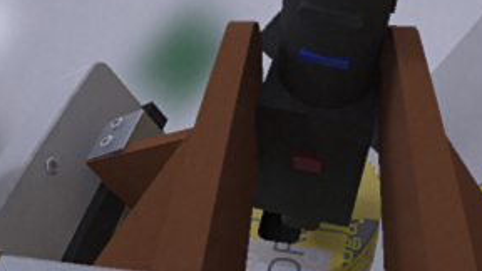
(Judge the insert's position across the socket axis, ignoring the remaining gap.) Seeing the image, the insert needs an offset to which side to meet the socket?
The left
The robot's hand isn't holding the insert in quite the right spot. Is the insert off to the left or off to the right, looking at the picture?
It's off to the right.
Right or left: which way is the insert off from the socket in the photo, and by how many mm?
Right, 4.3 mm
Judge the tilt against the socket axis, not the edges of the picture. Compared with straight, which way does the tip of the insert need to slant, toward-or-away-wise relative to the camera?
Toward the camera
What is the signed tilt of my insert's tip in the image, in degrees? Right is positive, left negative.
-5°
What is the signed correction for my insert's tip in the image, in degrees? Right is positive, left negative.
5°
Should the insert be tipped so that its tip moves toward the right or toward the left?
Its tip should move toward the right.
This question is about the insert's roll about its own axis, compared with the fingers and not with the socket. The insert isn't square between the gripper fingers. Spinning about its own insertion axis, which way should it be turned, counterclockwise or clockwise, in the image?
counterclockwise
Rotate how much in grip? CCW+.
+8°
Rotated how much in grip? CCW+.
-8°
